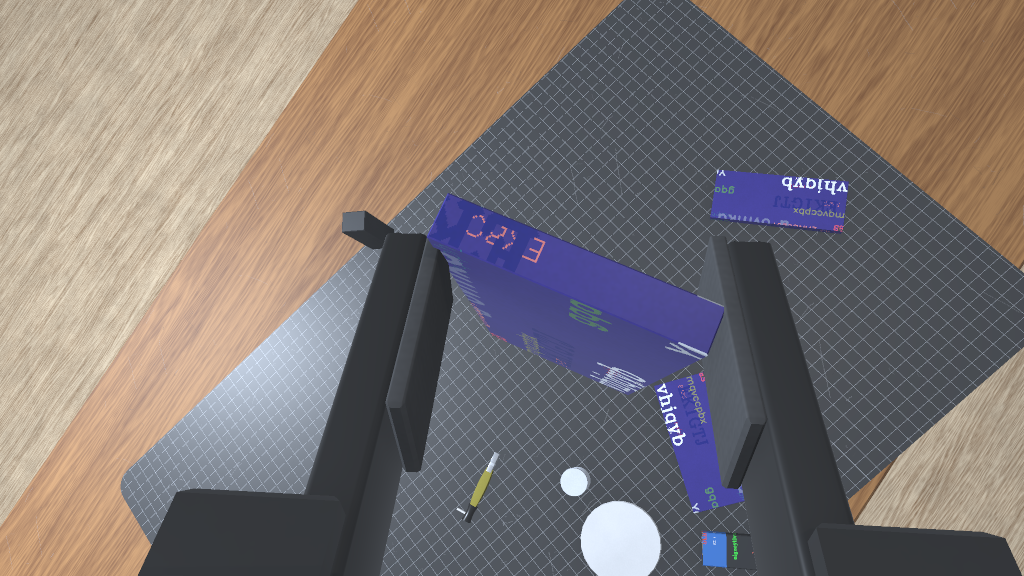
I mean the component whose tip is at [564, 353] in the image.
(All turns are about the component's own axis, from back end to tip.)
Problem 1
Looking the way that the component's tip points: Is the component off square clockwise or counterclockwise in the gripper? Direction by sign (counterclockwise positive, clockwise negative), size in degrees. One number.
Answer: -22
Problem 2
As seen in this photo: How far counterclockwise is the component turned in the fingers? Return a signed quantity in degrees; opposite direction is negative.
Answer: -22
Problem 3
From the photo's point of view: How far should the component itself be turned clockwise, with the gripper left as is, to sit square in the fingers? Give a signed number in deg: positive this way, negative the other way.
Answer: -22
